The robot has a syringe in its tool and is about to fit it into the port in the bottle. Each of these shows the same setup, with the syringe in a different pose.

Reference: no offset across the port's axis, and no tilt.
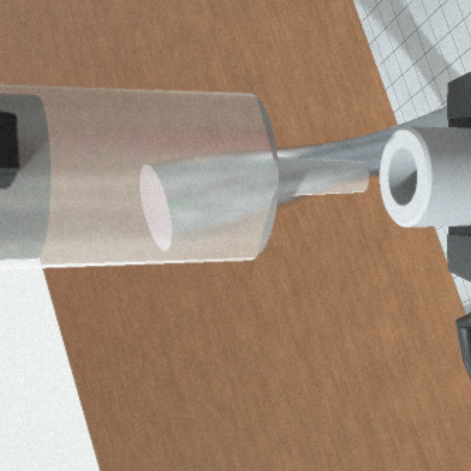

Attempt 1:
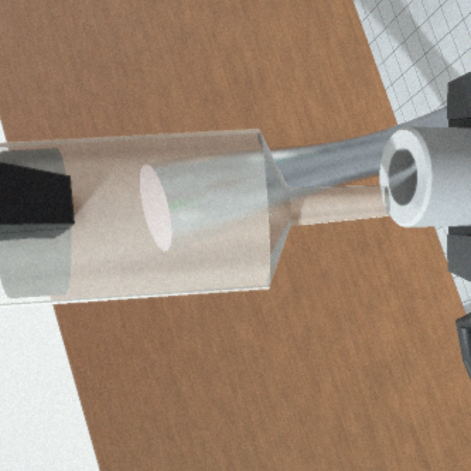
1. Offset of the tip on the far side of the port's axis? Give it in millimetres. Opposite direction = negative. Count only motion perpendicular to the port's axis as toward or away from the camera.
-1
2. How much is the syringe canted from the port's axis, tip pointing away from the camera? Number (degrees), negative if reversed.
-19.2
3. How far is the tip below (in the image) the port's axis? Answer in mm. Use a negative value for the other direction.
3
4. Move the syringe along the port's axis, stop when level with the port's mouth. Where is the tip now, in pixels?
(405,200)
